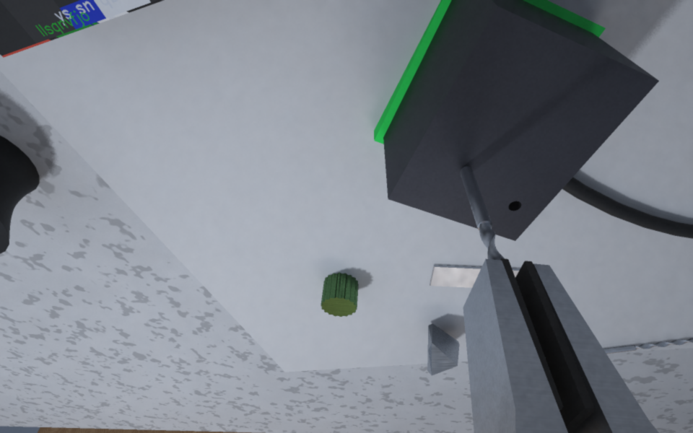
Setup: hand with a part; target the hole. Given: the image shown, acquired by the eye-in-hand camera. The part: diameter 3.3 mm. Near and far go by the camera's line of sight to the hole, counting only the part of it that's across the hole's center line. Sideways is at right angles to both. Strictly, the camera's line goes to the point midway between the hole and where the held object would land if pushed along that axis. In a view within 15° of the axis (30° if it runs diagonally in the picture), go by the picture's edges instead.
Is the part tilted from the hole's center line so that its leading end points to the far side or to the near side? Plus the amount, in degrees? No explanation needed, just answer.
2° to the far side
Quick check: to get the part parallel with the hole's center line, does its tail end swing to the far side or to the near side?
far side
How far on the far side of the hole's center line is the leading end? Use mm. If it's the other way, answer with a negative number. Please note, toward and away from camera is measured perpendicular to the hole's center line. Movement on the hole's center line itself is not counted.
-18.2
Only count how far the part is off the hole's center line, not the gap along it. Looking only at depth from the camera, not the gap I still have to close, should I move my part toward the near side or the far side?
Toward the far side.
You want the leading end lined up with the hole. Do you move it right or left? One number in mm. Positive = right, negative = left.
8.5
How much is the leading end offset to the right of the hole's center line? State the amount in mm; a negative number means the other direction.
-8.5
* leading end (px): [466, 170]
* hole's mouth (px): [514, 206]
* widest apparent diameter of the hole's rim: 13 px
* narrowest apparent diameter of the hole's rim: 9 px
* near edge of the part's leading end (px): [464, 166]
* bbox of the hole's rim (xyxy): [508, 201, 521, 210]
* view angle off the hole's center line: 43°
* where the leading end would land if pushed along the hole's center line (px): [465, 170]
